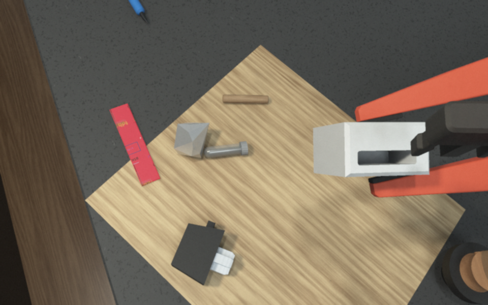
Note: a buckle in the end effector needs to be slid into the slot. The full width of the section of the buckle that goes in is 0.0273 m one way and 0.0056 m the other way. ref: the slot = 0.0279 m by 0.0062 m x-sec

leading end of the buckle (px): (447, 149)
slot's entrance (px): (387, 157)
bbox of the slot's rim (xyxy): [357, 149, 416, 165]
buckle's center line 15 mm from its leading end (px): (468, 138)
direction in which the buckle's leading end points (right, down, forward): [0.08, 0.22, 0.97]
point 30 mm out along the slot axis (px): (435, 158)
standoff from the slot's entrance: 32.1 mm
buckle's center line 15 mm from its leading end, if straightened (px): (482, 148)
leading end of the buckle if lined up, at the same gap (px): (440, 158)
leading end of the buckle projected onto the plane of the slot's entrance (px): (393, 150)

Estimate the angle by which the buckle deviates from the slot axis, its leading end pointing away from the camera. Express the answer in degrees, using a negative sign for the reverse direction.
16

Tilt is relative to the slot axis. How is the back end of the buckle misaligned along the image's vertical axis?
Tilted up

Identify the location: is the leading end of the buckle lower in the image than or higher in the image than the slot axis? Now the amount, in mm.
3.2 mm higher

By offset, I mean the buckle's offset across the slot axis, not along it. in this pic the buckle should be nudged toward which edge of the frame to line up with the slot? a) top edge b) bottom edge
b

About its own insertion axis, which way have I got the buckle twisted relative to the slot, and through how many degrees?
Clockwise, through 4 degrees.

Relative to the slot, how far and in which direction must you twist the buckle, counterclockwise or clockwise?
Twist it 4° counterclockwise.

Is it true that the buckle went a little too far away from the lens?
Yes

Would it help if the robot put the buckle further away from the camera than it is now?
No
